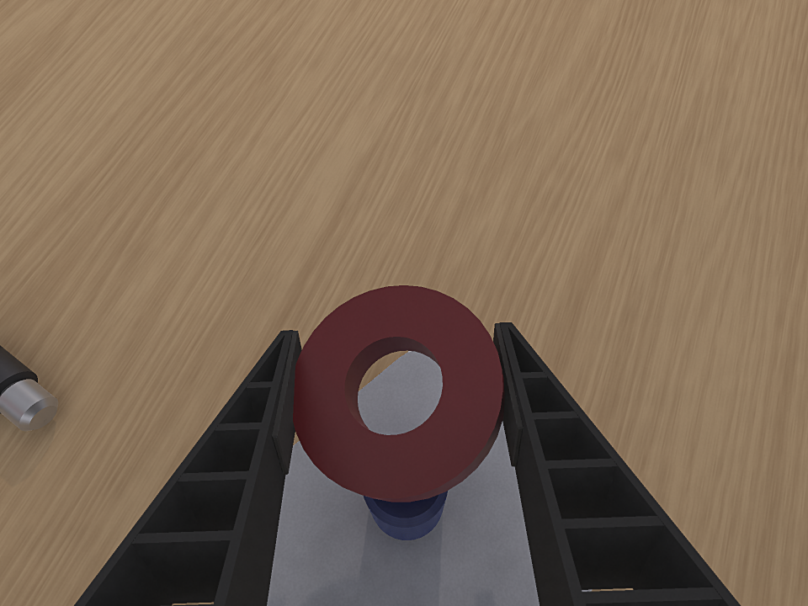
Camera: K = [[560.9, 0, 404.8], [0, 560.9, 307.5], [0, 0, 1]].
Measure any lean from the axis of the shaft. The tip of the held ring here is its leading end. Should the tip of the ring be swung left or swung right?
It should be swung left.
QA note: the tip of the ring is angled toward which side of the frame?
Right
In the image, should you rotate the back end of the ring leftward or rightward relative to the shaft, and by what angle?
Rightward, 11°
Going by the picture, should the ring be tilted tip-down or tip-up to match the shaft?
tip-down
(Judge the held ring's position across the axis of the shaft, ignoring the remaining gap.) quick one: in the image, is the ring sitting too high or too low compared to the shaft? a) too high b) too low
a
